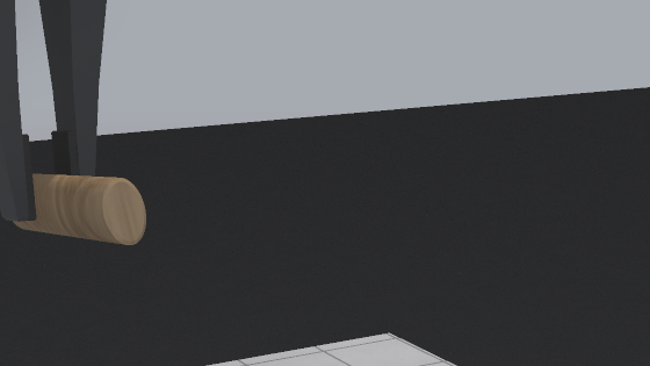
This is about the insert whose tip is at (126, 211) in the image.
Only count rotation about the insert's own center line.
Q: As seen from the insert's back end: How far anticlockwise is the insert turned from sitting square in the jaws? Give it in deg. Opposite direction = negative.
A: -10
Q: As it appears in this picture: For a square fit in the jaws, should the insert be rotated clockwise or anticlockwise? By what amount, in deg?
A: Clockwise, 10 degrees
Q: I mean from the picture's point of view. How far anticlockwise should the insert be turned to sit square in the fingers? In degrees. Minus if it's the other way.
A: -10
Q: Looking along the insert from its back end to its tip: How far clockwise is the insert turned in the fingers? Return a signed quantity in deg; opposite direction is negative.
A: 10
